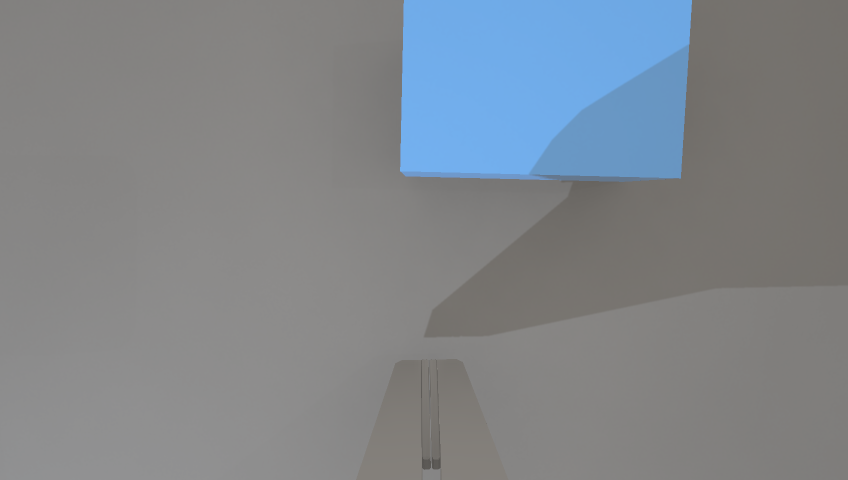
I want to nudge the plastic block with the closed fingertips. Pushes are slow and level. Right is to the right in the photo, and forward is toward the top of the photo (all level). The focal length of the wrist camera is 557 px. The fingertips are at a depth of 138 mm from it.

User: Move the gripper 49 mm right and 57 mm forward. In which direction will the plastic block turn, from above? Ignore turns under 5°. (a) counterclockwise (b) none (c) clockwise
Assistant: a
